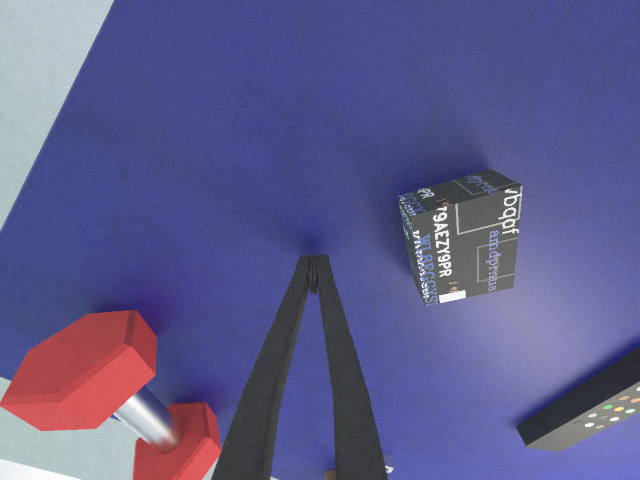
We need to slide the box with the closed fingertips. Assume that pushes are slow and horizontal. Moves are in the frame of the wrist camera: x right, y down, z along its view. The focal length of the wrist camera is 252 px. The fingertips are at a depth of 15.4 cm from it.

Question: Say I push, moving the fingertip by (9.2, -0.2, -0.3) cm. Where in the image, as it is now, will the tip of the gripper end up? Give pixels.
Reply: (467, 259)

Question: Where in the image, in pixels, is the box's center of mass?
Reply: (455, 242)

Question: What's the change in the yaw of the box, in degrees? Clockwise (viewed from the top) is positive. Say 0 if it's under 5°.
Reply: -50

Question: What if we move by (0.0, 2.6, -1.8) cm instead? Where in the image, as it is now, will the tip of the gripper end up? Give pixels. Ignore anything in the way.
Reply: (313, 312)

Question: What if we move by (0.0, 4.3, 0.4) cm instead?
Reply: (314, 329)

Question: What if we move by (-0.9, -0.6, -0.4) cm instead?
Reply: (298, 253)

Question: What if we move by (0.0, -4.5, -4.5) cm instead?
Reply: (312, 168)
